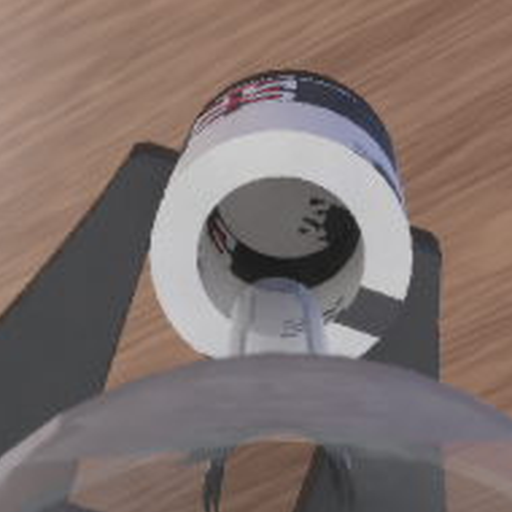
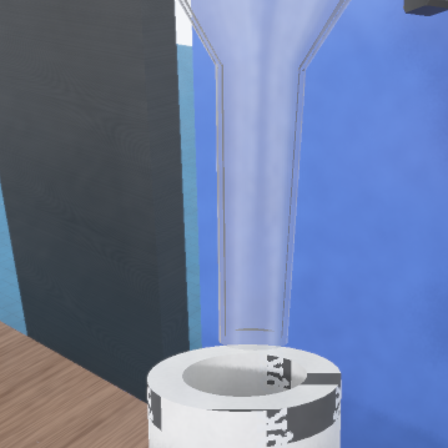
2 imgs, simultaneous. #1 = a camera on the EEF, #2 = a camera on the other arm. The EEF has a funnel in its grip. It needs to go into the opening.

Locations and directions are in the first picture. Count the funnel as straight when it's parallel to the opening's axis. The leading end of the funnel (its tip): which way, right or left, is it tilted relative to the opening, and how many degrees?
Left, 2.0°

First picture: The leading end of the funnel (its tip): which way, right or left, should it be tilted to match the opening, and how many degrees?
Right, 2.0°

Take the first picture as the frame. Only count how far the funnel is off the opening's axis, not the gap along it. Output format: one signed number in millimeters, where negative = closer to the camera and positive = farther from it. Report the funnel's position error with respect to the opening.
4.9

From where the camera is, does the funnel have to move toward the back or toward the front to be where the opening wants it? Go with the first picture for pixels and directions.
front
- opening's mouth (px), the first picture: [281, 257]
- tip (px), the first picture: [276, 321]
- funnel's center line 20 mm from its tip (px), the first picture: [277, 397]
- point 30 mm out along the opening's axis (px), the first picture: [271, 367]
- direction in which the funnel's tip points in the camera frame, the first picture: [-0.04, -0.16, 0.99]
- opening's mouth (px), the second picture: [244, 373]
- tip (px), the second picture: [253, 340]
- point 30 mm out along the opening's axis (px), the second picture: [243, 179]
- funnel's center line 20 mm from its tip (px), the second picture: [257, 204]
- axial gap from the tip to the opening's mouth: 6.7 mm
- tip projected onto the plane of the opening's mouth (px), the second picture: [253, 384]
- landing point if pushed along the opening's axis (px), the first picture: [278, 298]

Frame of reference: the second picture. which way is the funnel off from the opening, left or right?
right

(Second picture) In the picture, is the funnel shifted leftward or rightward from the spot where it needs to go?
It's shifted rightward.
